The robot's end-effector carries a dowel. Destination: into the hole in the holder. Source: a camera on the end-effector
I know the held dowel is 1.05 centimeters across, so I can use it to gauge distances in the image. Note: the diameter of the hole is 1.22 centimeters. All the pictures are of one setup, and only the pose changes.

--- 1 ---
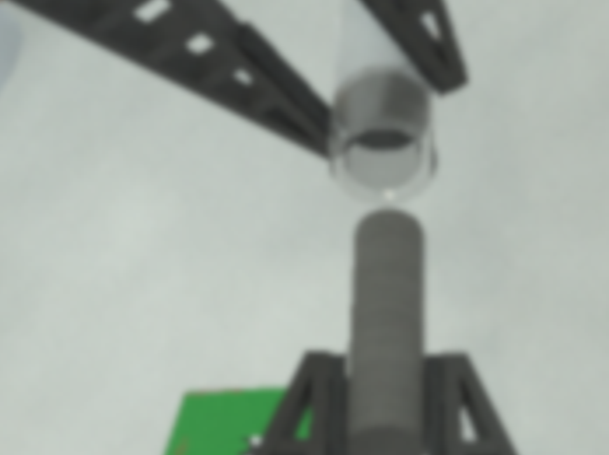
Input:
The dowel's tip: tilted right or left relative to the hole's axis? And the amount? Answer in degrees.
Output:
1 deg right

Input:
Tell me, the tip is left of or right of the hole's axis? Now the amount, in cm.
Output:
0.1 cm right

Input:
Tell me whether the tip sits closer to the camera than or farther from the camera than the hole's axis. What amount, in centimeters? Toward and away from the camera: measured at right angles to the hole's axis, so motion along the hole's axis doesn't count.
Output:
0.1 cm farther

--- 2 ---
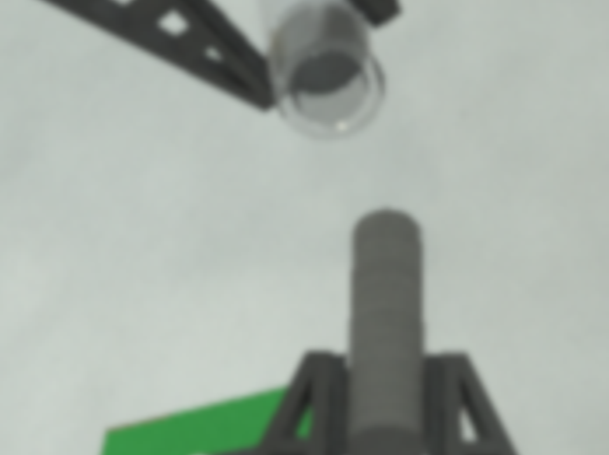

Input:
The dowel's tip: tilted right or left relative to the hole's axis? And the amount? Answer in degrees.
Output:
11 deg right

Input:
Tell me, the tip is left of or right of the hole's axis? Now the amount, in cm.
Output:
0.2 cm right

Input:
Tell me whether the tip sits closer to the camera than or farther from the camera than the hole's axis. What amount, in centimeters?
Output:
1.4 cm farther

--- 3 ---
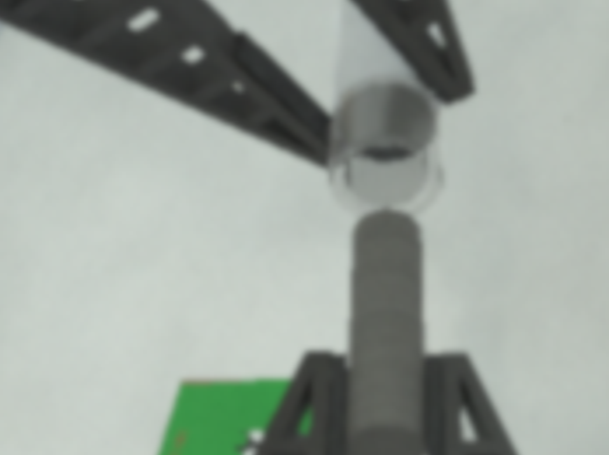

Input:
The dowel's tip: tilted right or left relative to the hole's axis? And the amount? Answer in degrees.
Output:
0 deg

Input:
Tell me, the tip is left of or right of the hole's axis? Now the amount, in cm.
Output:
0.0 cm

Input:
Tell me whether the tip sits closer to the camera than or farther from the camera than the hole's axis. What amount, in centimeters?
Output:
0.4 cm farther
